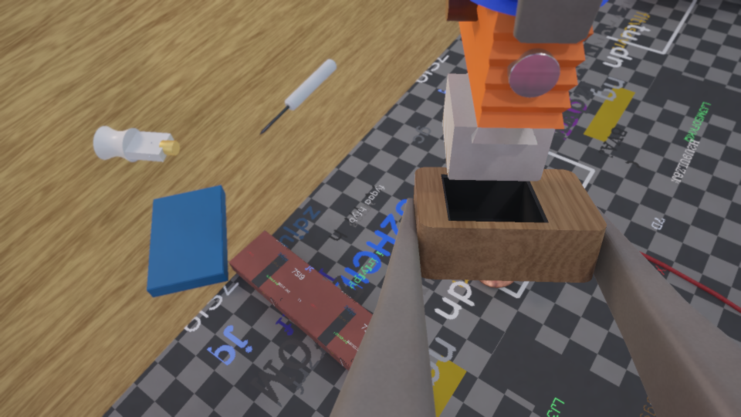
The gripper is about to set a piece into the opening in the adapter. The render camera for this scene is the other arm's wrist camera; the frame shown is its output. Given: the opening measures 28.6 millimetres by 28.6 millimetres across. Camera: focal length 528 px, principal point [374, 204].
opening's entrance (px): [490, 196]
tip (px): [487, 152]
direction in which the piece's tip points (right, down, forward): [0.00, 0.71, 0.70]
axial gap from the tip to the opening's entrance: 12 mm
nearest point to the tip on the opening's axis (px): [495, 162]
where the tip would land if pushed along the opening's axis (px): [483, 185]

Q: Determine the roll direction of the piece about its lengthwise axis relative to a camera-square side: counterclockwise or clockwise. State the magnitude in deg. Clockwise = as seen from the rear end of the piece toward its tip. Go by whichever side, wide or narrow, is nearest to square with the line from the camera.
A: counterclockwise, 13 deg

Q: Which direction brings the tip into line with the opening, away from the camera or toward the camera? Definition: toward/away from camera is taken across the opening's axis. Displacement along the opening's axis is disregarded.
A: toward

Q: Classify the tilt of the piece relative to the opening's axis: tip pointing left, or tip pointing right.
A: left

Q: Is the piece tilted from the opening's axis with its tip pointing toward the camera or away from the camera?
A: away

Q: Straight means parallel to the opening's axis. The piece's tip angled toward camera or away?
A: away
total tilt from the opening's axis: 14 deg
